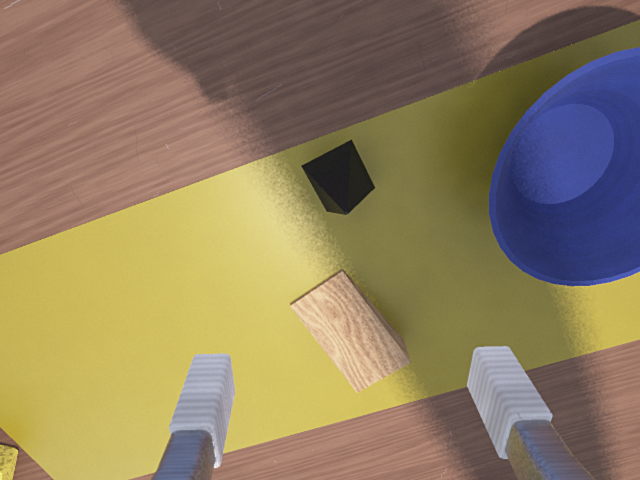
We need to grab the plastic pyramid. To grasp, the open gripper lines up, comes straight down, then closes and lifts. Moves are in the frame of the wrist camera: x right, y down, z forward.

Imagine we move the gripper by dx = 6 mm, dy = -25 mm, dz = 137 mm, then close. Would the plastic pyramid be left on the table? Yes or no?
Yes

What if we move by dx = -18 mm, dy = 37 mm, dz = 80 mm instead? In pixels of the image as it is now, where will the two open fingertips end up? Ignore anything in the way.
[229, 398] and [367, 394]

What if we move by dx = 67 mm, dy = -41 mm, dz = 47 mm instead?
[438, 222] and [602, 219]

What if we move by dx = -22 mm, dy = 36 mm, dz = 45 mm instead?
[200, 431] and [368, 426]

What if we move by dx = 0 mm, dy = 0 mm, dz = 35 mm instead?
[254, 341] and [433, 336]

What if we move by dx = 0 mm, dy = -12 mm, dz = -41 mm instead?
[181, 381] and [557, 371]

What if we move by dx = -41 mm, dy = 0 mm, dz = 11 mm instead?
[95, 361] and [312, 356]

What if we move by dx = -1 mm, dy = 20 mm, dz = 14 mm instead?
[238, 425] and [448, 418]

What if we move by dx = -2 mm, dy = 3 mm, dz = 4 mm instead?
[228, 377] and [455, 371]
